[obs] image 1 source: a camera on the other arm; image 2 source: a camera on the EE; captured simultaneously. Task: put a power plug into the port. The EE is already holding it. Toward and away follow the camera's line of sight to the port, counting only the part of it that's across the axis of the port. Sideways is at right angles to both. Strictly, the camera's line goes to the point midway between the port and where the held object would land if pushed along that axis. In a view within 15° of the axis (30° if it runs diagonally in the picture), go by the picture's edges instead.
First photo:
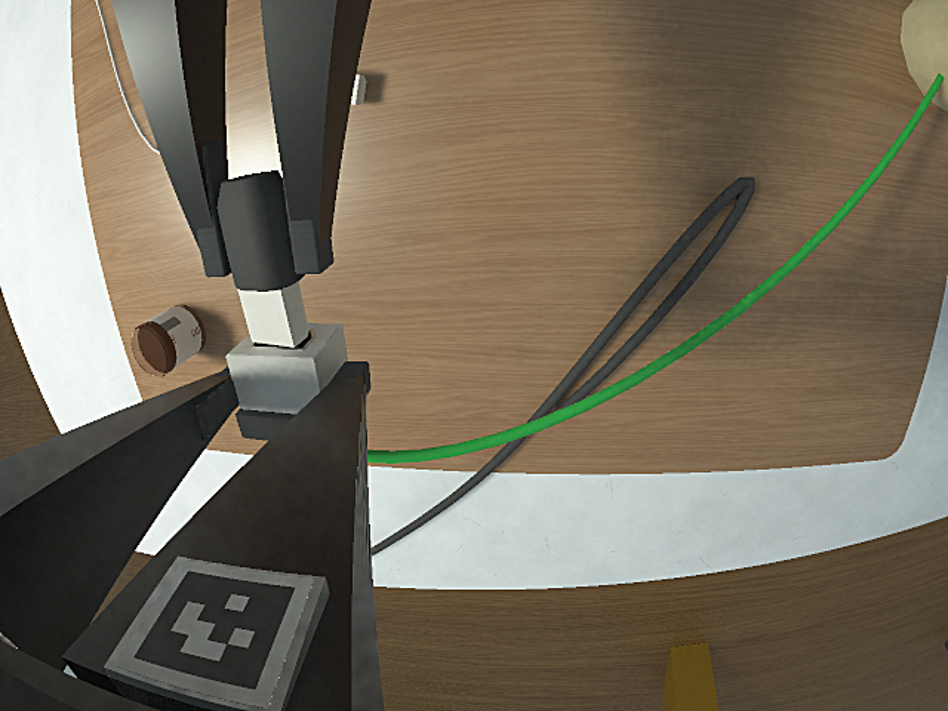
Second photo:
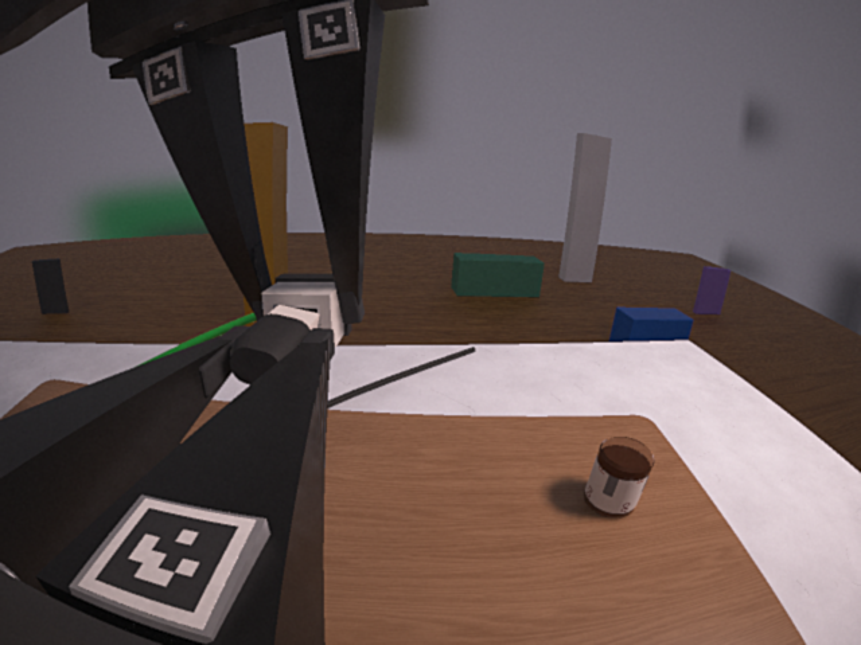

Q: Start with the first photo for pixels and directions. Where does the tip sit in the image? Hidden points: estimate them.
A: (283, 336)
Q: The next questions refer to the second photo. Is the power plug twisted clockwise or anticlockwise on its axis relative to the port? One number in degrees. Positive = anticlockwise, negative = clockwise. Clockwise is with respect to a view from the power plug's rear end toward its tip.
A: -13
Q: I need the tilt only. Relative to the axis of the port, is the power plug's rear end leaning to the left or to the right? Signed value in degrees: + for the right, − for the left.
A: 2
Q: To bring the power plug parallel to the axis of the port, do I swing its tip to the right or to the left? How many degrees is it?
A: right, 2 degrees
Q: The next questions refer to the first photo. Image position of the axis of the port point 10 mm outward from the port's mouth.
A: (278, 305)
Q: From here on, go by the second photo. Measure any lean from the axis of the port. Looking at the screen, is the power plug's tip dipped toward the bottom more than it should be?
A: Yes
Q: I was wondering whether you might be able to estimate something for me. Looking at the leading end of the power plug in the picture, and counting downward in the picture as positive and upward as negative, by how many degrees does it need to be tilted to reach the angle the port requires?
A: -2°
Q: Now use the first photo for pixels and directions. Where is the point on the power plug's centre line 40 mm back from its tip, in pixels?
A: (252, 195)
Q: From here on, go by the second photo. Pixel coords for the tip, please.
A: (297, 321)
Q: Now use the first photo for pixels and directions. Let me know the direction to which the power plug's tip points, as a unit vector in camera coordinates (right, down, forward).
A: [0.06, 0.87, 0.49]
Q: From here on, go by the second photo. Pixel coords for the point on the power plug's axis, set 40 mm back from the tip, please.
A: (261, 361)
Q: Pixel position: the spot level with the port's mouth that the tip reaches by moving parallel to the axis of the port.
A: (297, 321)
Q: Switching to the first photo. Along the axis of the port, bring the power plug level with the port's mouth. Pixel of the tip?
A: (284, 338)
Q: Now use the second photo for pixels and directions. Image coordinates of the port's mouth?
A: (297, 321)
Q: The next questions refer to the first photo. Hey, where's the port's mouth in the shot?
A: (284, 338)
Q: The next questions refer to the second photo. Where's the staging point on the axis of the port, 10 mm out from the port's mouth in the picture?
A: (288, 330)
